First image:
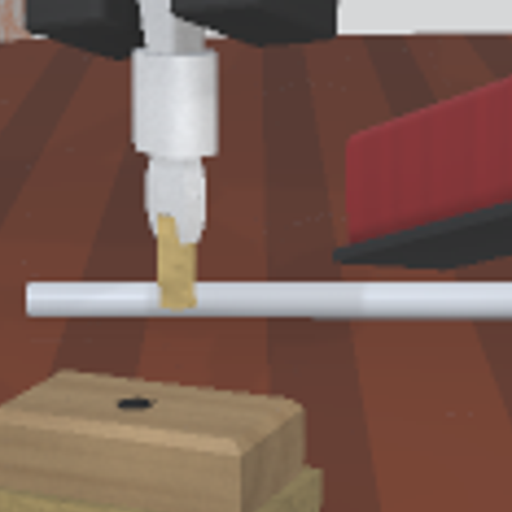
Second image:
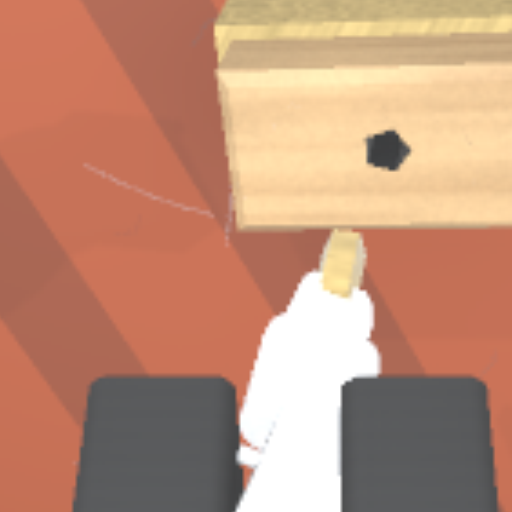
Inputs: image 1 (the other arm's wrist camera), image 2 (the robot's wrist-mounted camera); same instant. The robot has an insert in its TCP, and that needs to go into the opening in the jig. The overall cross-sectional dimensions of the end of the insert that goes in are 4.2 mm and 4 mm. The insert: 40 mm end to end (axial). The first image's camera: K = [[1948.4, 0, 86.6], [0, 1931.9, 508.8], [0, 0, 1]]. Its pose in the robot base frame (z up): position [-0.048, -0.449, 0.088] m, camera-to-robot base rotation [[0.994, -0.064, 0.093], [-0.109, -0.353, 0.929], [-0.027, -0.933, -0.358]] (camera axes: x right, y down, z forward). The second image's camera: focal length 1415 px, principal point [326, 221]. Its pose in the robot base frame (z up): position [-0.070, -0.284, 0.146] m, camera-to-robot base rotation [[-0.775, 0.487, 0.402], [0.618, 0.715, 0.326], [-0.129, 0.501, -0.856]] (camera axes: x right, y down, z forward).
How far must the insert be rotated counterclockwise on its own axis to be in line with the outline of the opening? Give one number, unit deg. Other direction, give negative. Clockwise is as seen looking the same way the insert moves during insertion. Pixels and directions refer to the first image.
27

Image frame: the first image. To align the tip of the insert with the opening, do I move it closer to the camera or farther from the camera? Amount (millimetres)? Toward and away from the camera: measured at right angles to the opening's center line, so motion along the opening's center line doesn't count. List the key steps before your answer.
The first image: tip at [177, 305], opening at [135, 403]
The second image: tip at [345, 245], opening at [386, 150]
Let g be the gap along the axis, d the offset away from the first image's camera, and s the offset to the right in the first image
s ≈ 4.9 mm
In the first image it looks 11.1 mm out along the axis: 0.95 g + 0.31 d = 11.1
In the second image it looks -2.1 mm across the axis (right is positive): 0.64 d - 0.77 s = -2.1
Solving: g = 10.8 mm, d = 2.6 mm
Answer: closer, 2.6 mm

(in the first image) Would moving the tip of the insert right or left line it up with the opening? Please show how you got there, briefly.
Tip at [177, 305], opening at [135, 403]
Gap along the axis ≈ 10.8 mm
Pushed straight in, it lands at [178, 396]
Its miss has a component of 43.1 px right
Scale that way ≈ 8.71 px/mm
Offset = 43.1 / 8.71 = 4.9 mm
Answer: left

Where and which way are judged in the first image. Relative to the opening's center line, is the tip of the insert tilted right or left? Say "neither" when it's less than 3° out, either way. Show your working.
Tip at [177, 305]
30 mm back along its center line: [174, 38]
If it were straight, that would be at [174, 38]
The difference has a component of 0.0 px left
At about 9.27 px/mm, that's 0.0 / 9.27 = 0.0 mm
Its rear end leans asin(0.0 / 30) = 0° that way
Answer: neither
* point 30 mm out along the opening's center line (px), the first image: [130, 143]
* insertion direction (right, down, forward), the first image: [0.03, 0.93, 0.36]
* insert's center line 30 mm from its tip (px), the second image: [300, 444]
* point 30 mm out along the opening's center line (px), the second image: [352, 317]
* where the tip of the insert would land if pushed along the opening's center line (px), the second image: [358, 191]

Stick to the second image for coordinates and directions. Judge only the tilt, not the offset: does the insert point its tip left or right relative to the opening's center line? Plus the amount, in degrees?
0°

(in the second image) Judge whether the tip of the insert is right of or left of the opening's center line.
left

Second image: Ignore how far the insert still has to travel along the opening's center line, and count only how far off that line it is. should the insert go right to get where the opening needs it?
yes
